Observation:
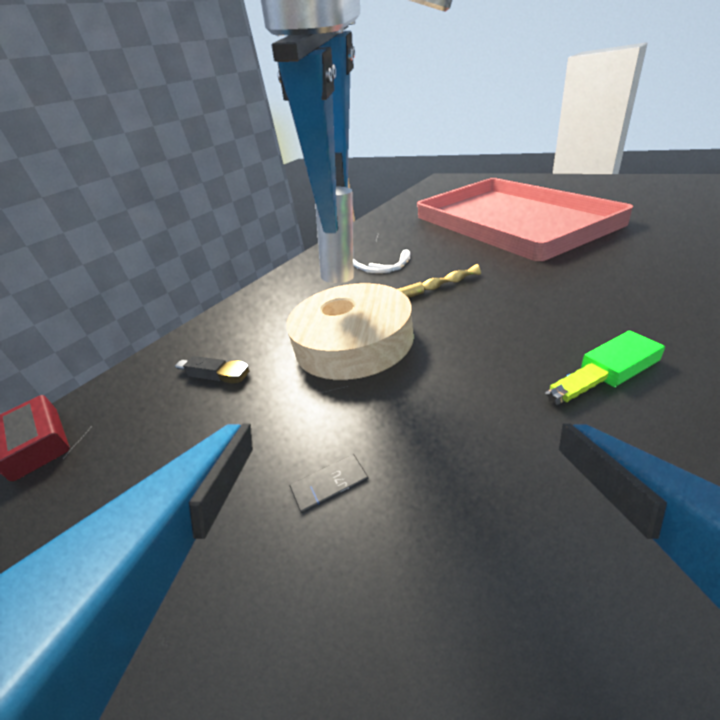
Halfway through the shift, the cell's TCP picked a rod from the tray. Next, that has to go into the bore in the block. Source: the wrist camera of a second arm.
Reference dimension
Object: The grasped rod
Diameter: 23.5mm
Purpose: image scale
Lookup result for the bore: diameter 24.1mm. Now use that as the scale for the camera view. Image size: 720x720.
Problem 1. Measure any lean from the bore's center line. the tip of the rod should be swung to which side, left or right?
right

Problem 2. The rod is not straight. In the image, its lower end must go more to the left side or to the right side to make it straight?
right

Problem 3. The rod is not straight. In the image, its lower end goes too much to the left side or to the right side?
left

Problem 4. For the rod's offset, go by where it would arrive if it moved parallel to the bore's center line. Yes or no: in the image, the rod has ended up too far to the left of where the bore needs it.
No

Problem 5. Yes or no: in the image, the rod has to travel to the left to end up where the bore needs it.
Yes
